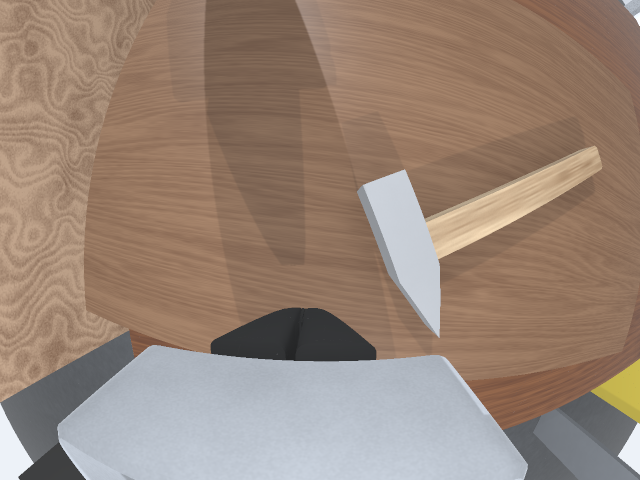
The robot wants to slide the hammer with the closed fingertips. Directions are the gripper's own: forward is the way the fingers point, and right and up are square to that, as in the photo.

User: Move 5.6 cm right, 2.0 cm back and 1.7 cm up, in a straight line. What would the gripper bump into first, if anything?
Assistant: Nothing

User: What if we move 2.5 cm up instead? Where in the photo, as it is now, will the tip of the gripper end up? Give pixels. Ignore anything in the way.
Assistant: (304, 276)

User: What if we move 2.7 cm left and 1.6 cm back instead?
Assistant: (251, 329)

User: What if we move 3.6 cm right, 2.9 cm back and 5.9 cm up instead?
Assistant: (386, 212)
